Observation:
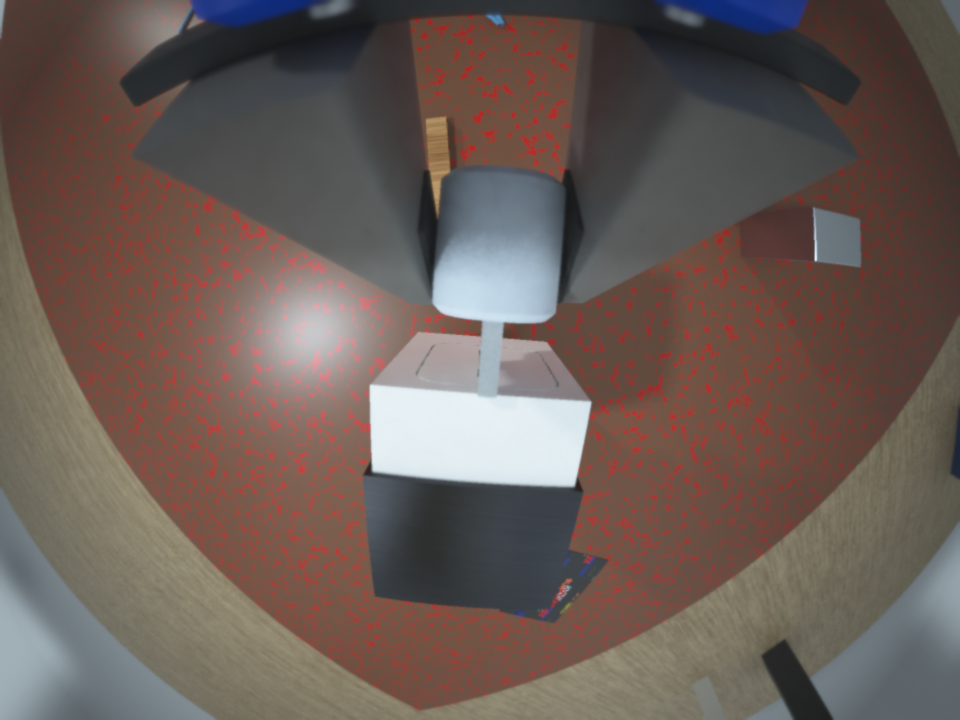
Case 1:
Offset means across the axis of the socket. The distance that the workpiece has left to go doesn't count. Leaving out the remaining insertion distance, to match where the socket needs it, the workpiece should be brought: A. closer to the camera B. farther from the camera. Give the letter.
B

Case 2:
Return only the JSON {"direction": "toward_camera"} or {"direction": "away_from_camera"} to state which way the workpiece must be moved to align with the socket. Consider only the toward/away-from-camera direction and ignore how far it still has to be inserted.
{"direction": "away_from_camera"}

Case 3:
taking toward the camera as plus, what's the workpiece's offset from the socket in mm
+15.9 mm
